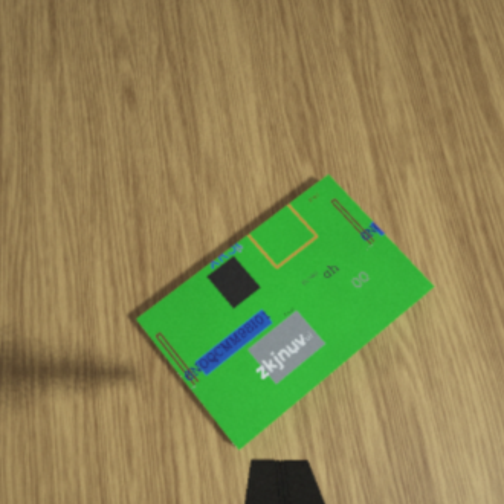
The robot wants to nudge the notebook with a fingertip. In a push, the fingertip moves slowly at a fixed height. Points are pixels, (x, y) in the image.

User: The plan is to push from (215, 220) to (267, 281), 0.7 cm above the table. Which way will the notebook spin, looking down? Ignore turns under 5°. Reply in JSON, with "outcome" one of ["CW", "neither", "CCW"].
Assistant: {"outcome": "neither"}
